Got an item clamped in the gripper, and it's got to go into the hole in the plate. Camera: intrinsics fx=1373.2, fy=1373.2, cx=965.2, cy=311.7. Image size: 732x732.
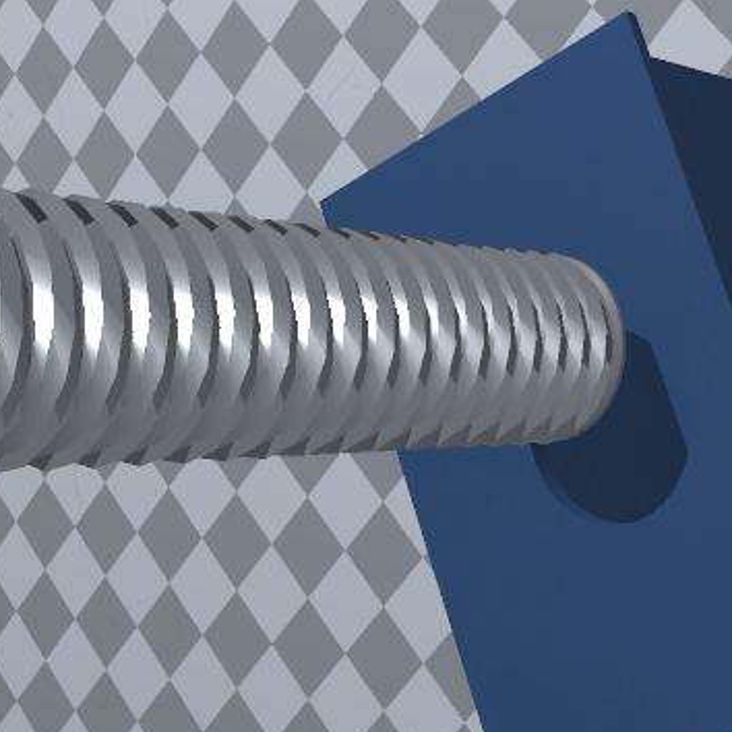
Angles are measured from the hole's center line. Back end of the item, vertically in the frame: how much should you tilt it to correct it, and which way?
3.1°, down

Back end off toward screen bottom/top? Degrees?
Toward screen top, 3.1°

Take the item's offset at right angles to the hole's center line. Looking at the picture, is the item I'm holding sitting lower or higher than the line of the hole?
higher

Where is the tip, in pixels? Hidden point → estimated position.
x=556, y=348

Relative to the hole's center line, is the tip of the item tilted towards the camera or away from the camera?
towards

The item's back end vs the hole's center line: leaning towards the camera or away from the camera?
away

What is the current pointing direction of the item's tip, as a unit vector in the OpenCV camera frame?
[0.45, 0.05, 0.89]

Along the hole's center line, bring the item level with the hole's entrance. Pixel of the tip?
x=597, y=347

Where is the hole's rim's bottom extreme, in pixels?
x=614, y=526

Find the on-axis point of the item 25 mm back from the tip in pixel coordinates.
x=352, y=341

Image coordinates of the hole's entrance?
x=607, y=426

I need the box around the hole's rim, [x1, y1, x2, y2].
[529, 327, 690, 525]

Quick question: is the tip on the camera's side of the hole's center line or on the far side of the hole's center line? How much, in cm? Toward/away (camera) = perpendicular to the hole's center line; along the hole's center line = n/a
0.1 cm to the far side
